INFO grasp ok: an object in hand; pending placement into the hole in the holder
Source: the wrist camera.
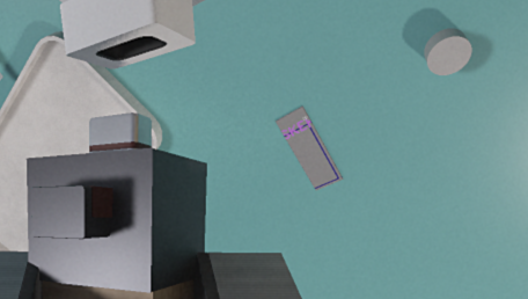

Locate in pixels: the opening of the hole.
(131, 49)
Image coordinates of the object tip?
(120, 118)
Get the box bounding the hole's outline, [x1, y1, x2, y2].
[93, 34, 169, 61]
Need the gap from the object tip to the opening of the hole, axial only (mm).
11.9
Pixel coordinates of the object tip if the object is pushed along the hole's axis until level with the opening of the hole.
(112, 42)
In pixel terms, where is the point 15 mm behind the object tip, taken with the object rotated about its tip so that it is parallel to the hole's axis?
(130, 209)
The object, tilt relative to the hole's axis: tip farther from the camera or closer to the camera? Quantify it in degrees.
3 degrees farther
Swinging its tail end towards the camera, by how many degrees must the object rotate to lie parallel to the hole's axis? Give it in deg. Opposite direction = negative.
-3
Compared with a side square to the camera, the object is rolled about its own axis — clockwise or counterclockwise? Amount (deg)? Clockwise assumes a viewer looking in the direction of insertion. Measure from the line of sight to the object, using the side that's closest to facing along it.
32 degrees counterclockwise
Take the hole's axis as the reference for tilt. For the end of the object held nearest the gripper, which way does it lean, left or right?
left
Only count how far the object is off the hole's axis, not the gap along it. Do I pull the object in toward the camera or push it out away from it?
Push it out away from the camera, 4.7 mm.
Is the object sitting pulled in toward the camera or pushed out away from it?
Pulled in toward the camera, 4.7 mm.
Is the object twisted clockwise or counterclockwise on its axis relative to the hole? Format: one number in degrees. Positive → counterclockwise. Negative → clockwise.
-3
